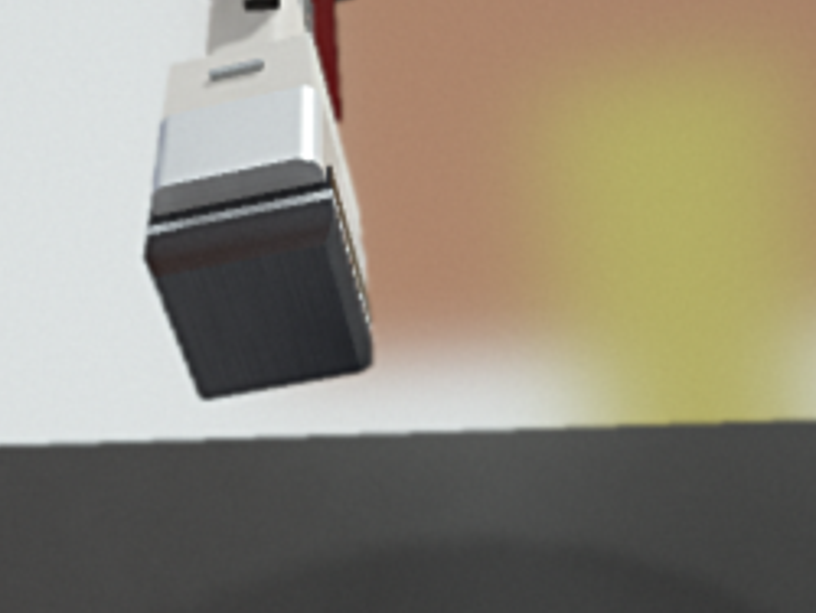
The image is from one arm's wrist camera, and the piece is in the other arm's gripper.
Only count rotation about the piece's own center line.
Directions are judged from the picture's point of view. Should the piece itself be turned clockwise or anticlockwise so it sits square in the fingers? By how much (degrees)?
clockwise, 9.7 degrees
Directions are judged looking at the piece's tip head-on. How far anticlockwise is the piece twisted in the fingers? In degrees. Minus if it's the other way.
9.7
